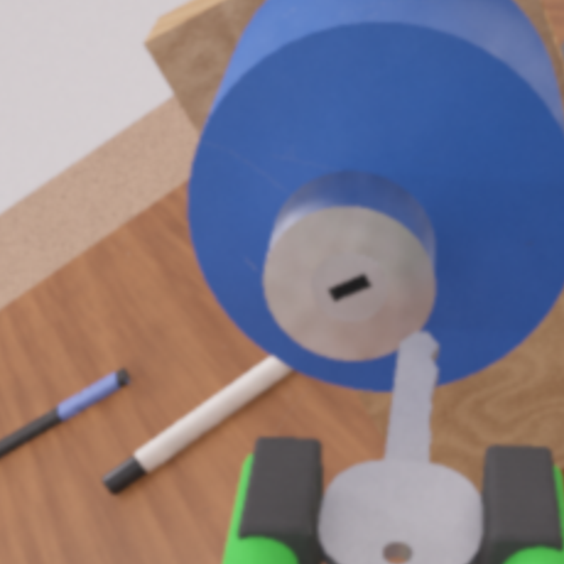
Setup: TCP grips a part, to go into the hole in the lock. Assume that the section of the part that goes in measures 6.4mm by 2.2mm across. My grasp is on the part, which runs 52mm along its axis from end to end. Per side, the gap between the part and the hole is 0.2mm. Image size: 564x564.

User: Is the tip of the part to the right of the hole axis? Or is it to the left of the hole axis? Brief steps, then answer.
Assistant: Tip at [421, 337], hole at [349, 287]
Gap along the axis ≈ 7.3 mm
Pushed straight in, it lands at [421, 314]
Its miss has a component of 73.8 px to the right
Scale that way ≈ 6.13 px/mm
Offset = 73.8 / 6.13 = 12.0 mm
Final answer: right
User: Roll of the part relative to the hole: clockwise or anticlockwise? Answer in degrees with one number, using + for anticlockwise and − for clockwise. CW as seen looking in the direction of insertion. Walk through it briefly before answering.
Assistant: Across its tip, its midline runs from [415, 337] to [427, 338]
Matched to the hole, that would run from [415, 339] to [426, 336]
So it's rolled about 27° clockwise
Final answer: -27
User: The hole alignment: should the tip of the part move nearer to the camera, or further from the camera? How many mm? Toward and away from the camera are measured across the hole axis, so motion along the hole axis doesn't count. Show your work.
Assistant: Tip at [421, 337], hole at [349, 287]
Gap along the axis ≈ 7.3 mm
Pushed straight in, it lands at [421, 314]
Its miss has a component of 21.0 px further from the camera
Scale that way ≈ 5.43 px/mm
Offset = 21.0 / 5.43 = 3.9 mm
Final answer: 3.9 mm nearer
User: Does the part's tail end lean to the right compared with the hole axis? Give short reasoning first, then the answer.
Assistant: Tip at [421, 337]
30 mm back along its center line: [407, 468]
If it were straight, that would be at [419, 454]
The difference has a component of 10.5 px to the left
At about 7.15 px/mm, that's 10.5 / 7.15 = 1.5 mm
Its tail end leans asin(1.5 / 30) = 3° that way, so its tip points to the right
Final answer: no
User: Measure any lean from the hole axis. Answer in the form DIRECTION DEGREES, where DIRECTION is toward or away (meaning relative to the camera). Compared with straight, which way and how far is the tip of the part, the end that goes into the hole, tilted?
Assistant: toward 5
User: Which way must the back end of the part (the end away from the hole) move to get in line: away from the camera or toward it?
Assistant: Toward it
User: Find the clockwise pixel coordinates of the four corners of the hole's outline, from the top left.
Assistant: [326, 288], [364, 272], [372, 286], [334, 302]
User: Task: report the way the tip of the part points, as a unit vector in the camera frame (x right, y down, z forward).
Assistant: [0.08, -0.74, 0.67]
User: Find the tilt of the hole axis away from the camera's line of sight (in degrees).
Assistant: 30
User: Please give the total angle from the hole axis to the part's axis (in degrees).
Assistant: 6
